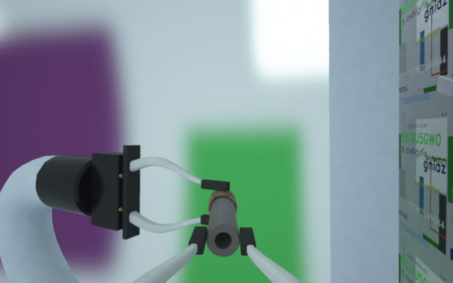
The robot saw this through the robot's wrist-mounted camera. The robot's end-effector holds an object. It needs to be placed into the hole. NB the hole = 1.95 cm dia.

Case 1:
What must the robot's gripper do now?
It's lined up and straight, so push it straight in.
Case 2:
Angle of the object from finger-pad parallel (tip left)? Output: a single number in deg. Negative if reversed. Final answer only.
1.8
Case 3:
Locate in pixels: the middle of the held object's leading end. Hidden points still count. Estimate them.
(222, 209)
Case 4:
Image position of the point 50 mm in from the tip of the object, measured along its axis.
(223, 229)
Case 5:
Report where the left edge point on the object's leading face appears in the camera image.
(210, 209)
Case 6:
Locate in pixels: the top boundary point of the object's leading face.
(222, 197)
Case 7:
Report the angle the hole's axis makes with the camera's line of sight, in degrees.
13.8°
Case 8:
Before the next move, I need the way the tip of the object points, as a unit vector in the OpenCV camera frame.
[-0.02, -0.02, 1.00]
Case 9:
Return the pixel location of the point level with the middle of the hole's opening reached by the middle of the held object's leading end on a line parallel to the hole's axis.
(222, 207)
